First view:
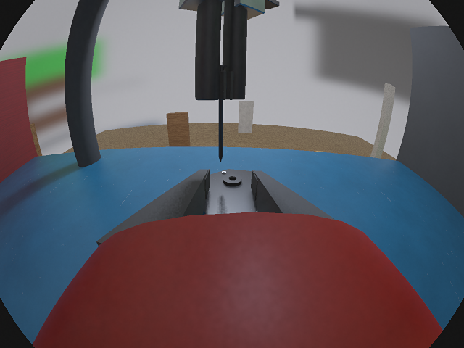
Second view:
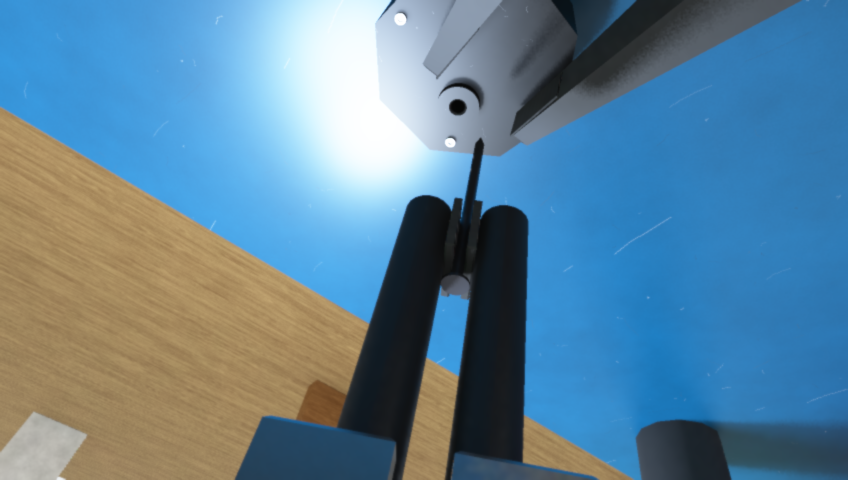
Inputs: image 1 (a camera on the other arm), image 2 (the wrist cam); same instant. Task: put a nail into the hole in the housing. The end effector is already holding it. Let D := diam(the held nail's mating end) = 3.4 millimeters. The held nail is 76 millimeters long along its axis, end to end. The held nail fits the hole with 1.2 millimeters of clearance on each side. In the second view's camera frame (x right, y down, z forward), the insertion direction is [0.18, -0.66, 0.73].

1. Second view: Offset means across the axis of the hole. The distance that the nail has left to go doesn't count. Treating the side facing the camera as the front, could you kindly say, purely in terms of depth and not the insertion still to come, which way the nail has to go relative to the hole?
Toward the front
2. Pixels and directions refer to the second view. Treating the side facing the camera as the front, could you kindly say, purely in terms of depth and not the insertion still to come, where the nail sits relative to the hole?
Behind it
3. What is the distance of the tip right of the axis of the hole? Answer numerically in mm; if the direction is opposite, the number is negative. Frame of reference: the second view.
11.0
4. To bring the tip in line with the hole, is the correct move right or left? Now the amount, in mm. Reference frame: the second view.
11.0 mm left
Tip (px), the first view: (220,162)
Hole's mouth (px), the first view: (232,178)
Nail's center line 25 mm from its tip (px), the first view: (220,132)
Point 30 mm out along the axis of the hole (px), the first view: (233,146)
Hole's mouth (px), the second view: (457,107)
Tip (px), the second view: (480,137)
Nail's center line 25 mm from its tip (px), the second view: (474,175)
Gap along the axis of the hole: 17.3 mm
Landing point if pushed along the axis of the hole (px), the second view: (484,115)
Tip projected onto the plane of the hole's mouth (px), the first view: (220,180)
